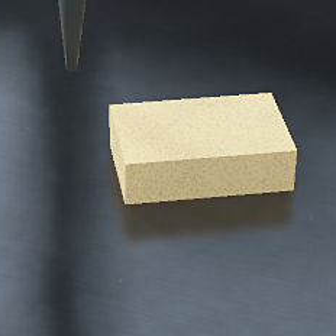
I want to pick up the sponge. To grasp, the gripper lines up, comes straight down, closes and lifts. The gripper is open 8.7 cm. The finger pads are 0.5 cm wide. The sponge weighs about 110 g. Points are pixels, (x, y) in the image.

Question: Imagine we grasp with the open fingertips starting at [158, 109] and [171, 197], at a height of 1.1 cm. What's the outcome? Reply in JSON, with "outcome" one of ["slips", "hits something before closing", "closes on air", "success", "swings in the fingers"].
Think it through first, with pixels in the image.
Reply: Way in: clear.
The fingers overlap it by 1.5 cm from their tips.
Width at the pads: 5.9 cm
Once gripped, the pads press on it head-on.
Weight: about 110 g
Center of mass: [200, 147], 2.0 cm horizontally from the middle of where it's gripped
The pads can hold that.
Answer: {"outcome": "success"}
